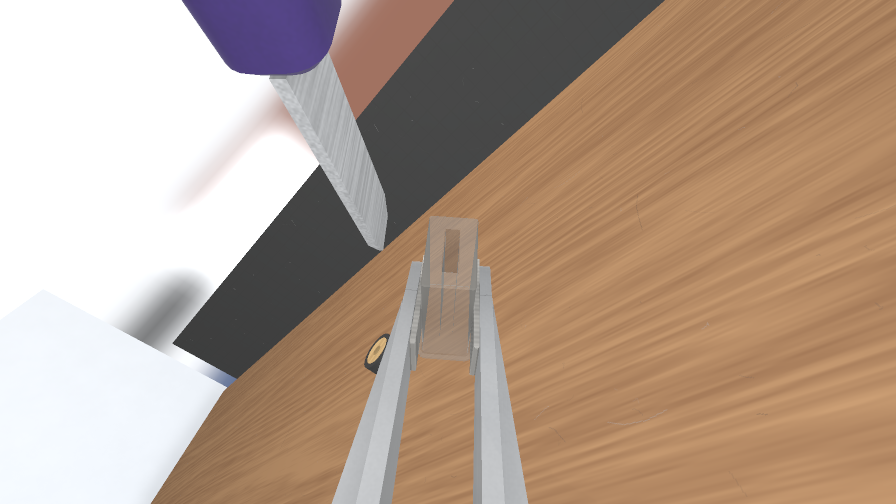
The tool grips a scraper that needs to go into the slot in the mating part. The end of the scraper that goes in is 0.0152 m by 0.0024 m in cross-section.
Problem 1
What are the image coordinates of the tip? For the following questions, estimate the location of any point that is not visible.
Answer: (383, 232)
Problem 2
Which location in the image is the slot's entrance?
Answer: (451, 249)
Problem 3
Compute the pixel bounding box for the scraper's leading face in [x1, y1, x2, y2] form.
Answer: [378, 216, 387, 250]
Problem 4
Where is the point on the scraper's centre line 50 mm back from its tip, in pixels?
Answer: (317, 97)
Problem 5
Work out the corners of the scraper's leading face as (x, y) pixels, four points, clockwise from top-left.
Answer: (383, 216), (387, 216), (383, 250), (378, 250)
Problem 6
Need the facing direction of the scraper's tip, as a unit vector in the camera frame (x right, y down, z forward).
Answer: [0.07, 0.40, 0.91]
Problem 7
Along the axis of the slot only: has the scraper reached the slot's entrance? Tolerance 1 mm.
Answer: no
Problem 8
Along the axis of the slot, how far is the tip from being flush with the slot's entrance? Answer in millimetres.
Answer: 7.0 mm
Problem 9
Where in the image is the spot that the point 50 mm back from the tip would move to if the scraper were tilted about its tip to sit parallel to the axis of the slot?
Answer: (359, 44)
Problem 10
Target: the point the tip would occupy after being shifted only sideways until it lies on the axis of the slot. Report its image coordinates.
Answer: (452, 232)
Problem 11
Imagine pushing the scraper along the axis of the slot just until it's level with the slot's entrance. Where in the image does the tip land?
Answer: (385, 249)
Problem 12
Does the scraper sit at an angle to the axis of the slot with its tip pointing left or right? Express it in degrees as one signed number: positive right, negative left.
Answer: 7
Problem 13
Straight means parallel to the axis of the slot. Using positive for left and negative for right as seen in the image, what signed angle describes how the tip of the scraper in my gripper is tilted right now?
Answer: -7°
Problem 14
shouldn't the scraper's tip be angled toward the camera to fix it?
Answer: yes
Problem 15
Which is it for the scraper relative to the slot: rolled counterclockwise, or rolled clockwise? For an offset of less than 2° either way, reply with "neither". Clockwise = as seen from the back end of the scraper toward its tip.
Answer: neither
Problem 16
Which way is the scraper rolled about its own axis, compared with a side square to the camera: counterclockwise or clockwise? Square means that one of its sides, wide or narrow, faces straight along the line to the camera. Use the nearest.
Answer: clockwise
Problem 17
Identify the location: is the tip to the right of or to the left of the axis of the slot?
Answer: left
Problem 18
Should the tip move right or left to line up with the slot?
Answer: right
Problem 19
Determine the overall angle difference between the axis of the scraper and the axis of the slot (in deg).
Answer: 19°
